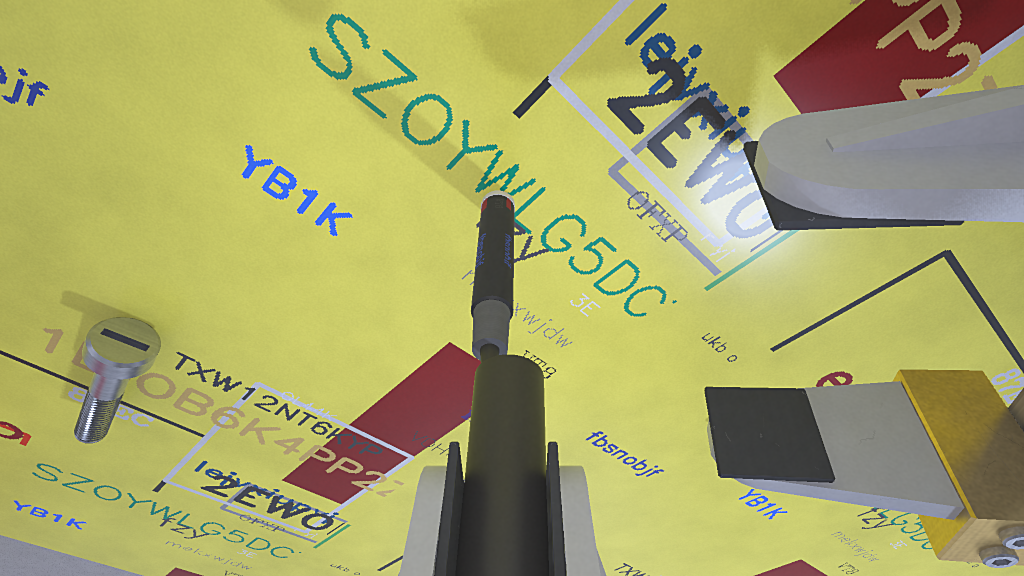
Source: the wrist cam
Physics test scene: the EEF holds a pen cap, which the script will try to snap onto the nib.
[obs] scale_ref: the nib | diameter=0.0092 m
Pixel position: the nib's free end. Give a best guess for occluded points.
(488, 378)
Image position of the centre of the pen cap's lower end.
(509, 376)
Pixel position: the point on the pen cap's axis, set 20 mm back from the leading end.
(506, 467)
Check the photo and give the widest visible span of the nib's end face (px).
13
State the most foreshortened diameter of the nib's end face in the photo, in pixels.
8
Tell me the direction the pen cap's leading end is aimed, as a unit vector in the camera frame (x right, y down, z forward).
[0.01, -0.66, 0.75]
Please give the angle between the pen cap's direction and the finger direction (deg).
1.8
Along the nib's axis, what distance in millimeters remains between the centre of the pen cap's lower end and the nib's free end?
6.6 mm
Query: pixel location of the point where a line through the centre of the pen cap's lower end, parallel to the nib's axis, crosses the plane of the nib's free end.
(509, 352)
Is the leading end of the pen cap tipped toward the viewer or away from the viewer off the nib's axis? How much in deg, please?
1.6° toward
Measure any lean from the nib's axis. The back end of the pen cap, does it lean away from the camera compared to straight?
Yes
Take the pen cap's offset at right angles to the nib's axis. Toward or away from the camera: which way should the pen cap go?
Away from the camera
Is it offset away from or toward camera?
Toward
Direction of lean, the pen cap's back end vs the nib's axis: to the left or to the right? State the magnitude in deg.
0.8° left
